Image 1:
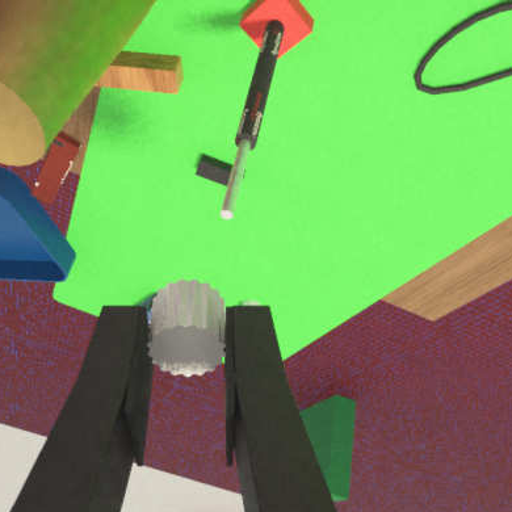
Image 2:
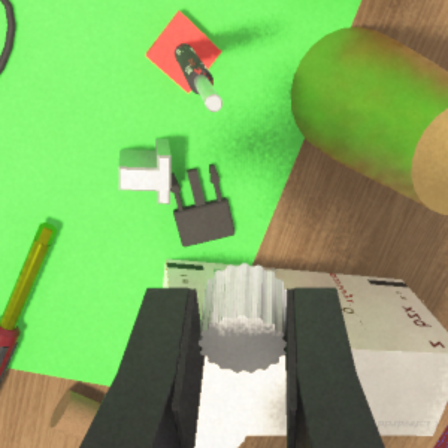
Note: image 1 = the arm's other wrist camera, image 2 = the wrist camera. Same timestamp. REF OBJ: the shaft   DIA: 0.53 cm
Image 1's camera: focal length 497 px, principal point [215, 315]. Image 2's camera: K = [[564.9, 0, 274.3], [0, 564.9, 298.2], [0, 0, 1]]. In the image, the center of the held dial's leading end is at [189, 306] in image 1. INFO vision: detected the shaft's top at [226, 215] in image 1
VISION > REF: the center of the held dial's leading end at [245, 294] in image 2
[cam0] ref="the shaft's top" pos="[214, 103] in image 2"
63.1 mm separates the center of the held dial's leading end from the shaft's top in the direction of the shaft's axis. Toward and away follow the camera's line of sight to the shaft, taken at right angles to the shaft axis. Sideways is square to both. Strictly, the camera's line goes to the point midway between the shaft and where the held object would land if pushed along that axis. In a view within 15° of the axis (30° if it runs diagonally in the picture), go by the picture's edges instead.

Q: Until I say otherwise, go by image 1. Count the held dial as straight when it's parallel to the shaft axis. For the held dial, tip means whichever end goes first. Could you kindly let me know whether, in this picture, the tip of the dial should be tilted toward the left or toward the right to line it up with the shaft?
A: The tip should be tilted toward the right.
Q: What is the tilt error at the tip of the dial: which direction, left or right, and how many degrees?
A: Left, 8.9°
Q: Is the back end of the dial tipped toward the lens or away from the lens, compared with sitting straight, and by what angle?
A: Toward the lens, 17.3°
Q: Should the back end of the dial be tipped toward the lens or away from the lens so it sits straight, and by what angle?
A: Away from the lens, 17.3°
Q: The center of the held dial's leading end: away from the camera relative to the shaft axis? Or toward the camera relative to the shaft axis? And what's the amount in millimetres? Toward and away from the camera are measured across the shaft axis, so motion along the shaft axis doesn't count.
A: toward, 33.5 mm
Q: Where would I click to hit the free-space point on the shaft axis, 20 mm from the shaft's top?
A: [216, 255]
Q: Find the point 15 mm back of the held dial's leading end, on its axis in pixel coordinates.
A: [186, 346]
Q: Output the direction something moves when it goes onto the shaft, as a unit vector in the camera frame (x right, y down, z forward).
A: [0.21, -0.85, 0.48]
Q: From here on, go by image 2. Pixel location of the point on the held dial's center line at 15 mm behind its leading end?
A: [243, 340]
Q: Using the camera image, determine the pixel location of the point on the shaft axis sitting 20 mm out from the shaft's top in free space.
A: [222, 117]
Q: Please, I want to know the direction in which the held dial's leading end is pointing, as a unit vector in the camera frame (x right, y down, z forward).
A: [0.00, -0.71, 0.71]
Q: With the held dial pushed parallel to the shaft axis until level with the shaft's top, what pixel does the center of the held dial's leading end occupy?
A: [215, 205]
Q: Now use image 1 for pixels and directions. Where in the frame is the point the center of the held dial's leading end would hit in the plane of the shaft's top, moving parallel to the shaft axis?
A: [232, 150]
